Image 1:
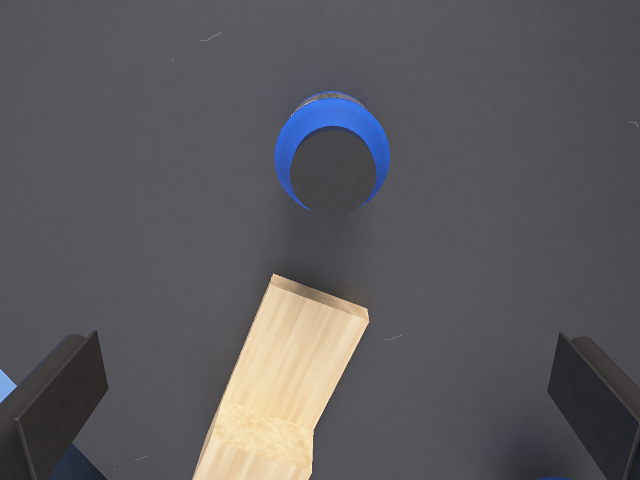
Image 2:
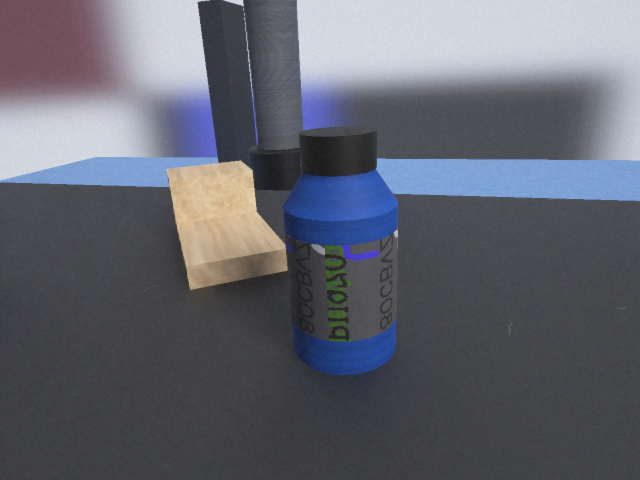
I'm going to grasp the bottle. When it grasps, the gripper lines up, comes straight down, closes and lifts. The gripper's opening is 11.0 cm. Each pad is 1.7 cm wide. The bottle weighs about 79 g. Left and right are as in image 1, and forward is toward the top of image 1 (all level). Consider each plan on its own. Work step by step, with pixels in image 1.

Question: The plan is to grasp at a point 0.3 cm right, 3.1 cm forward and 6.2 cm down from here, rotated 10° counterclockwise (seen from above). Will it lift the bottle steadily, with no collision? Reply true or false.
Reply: Open fingertips: [183, 205] and [496, 151]
Their height above the table: 7.9 cm
Way in: clear.
The fingers overlap it by 1.0 cm from their tips.
Width at the pads: 2.7 cm
Once gripped, the pads press on it head-on.
Weight: about 79 g
Center of mass: [331, 149], 0.4 cm horizontally from the middle of where it's gripped
The pads can hold that.
Answer: true

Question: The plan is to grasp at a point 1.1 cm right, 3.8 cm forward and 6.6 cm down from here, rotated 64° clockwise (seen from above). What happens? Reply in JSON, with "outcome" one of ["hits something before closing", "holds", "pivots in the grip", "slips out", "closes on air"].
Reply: Open fingertips: [286, 1] and [418, 285]
Their height above the table: 7.5 cm
Way in: clear.
The fingers overlap it by 1.4 cm from their tips.
Width at the pads: 2.7 cm
Once gripped, the pads press on it about 5° from head-on.
Weight: about 79 g
Center of mass: [331, 149], 0.8 cm horizontally from the middle of where it's gripped
The pads can hold that.
Answer: {"outcome": "holds"}

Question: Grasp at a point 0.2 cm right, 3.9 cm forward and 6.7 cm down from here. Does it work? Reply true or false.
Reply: Open fingertips: [177, 154] and [490, 153]
Their height above the table: 7.4 cm
Way in: clear.
The fingers overlap it by 1.5 cm from their tips.
Width at the pads: 2.7 cm
Once gripped, the pads press on it head-on.
Weight: about 79 g
Center of mass: [331, 149], 0.4 cm horizontally from the middle of where it's gripped
The pads can hold that.
Answer: true
